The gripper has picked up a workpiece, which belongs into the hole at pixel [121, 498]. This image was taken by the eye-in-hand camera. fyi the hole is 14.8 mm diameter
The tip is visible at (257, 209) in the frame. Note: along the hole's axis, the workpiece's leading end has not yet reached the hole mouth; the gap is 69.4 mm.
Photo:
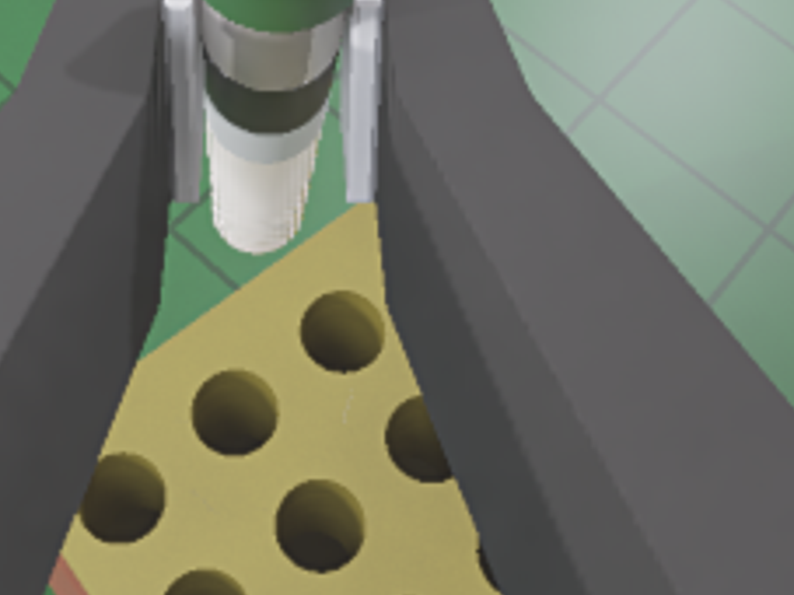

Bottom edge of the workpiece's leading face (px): (257, 250)
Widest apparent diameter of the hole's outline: 94 px
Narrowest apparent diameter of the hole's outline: 89 px
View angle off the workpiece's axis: 12°
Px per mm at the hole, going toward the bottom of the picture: 6.3
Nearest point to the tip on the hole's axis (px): (69, 373)
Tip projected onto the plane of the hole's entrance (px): (261, 369)
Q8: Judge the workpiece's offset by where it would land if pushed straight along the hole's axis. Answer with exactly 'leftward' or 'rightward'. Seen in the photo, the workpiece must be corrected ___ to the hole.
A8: leftward
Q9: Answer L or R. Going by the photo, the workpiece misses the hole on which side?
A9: R
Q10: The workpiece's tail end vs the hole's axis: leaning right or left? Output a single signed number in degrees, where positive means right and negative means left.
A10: 1
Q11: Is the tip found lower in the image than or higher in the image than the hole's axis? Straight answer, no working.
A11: Higher
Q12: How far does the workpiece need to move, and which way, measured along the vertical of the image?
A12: 21.3 mm toward the bottom
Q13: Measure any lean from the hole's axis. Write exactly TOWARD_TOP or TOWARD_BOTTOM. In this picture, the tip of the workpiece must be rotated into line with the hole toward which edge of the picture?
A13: TOWARD_BOTTOM
